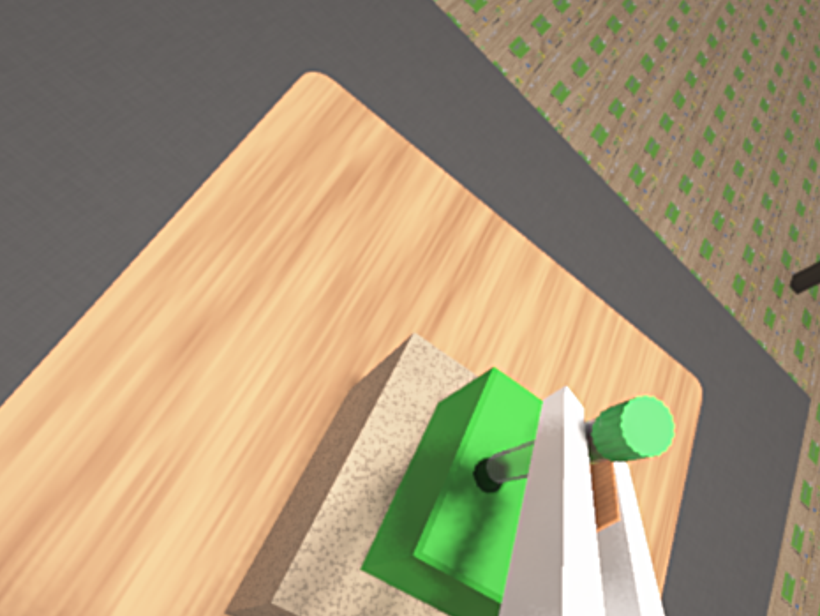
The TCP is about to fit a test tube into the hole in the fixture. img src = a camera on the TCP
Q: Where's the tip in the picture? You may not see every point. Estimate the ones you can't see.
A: [500, 467]

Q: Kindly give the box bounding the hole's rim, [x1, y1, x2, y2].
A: [474, 458, 504, 493]

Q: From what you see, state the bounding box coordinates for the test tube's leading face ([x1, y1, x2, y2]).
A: [487, 454, 513, 481]

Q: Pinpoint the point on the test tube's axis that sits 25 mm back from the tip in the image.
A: [531, 459]

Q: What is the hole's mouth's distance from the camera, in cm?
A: 20.3 cm

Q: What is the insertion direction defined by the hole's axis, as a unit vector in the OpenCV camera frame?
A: [-0.55, 0.29, 0.78]

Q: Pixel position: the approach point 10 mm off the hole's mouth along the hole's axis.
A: [507, 468]

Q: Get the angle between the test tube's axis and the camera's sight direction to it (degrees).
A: 21

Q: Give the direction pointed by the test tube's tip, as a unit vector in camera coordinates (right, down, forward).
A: [-0.36, 0.17, 0.92]

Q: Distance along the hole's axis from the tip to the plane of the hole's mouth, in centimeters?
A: 0.13 cm

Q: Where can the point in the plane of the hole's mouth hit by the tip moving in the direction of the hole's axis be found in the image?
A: [498, 468]

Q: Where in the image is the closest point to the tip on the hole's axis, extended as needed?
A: [491, 474]

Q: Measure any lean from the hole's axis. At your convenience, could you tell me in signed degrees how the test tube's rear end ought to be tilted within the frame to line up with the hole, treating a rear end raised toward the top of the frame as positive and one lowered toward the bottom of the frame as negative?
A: +2°

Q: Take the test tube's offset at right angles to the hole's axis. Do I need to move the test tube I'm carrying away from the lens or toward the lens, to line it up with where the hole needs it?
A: I need to move it toward the lens.

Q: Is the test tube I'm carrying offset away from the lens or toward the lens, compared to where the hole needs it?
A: It's offset away from the lens.

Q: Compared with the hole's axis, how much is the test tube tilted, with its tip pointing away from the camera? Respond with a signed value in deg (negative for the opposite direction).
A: 15

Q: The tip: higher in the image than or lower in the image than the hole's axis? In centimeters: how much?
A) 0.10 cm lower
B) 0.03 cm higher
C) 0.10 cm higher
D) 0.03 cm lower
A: C

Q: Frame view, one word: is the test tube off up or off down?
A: up

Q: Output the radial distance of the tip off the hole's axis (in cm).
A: 0.42
